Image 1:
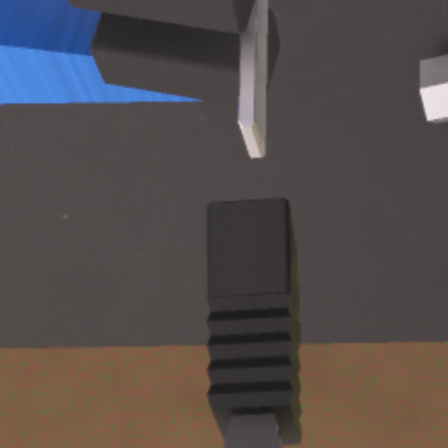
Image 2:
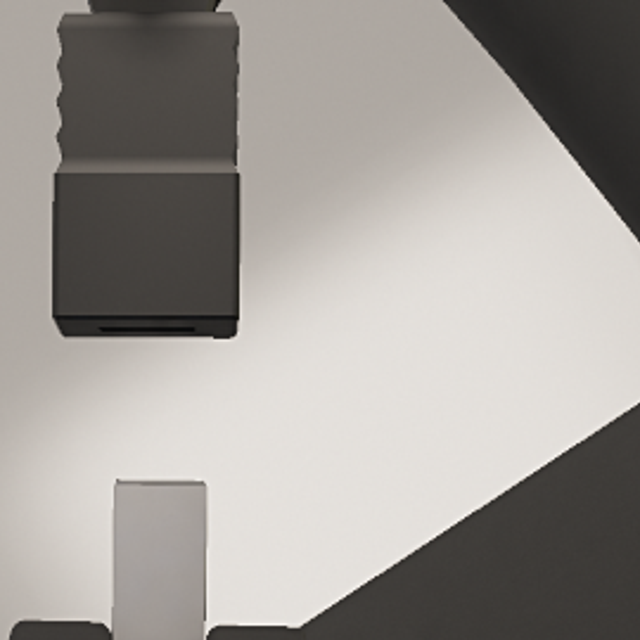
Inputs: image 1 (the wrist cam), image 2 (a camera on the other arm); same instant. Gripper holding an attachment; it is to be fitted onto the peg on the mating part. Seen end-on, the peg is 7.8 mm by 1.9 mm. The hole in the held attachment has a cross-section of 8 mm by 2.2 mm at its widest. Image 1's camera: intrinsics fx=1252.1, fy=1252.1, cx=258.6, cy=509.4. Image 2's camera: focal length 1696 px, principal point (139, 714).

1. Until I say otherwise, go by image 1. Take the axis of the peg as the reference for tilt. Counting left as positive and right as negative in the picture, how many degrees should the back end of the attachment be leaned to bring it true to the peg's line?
1.7°

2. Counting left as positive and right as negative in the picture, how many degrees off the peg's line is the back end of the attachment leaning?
-1.7°

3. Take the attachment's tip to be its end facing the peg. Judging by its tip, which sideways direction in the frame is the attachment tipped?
Left

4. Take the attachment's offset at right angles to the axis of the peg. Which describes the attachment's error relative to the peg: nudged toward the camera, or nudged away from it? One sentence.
It's nudged toward the camera.

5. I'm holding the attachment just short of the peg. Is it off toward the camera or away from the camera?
It's off toward the camera.

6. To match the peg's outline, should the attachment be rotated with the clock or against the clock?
against

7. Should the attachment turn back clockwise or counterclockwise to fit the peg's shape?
counterclockwise

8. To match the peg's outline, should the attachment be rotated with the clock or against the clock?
against
